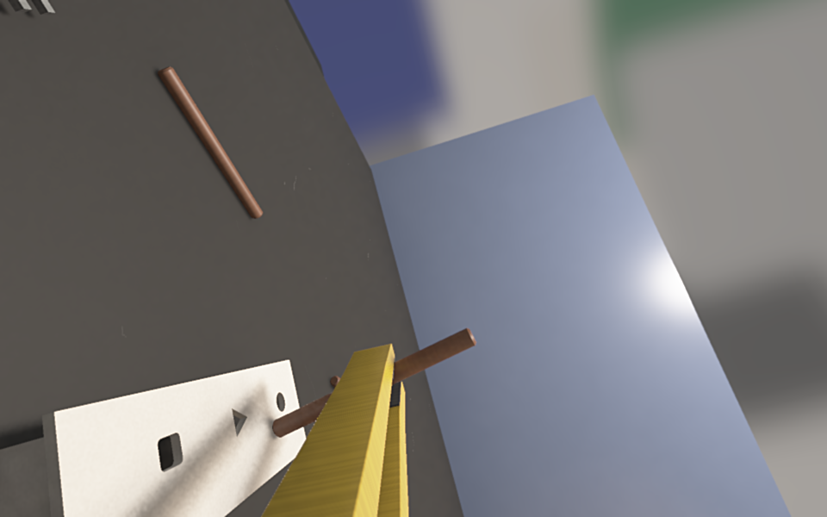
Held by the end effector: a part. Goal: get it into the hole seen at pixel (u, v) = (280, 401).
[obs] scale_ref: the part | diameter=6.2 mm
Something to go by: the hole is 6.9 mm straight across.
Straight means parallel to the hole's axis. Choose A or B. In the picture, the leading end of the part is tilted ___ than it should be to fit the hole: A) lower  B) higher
A
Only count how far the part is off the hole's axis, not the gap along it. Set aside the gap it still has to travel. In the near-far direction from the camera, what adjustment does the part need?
Move it farther from the camera.
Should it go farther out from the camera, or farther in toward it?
Farther out from the camera, 7.1 mm.
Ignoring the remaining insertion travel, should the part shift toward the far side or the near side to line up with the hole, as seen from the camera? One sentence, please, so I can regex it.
It should shift toward the far side.
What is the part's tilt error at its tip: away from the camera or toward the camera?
The tip is off by 3° away from the camera.
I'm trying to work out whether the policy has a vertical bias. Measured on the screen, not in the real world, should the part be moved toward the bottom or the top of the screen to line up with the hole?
Top
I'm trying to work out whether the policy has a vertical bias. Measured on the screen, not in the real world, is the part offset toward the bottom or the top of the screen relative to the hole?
Bottom
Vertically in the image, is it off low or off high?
Low
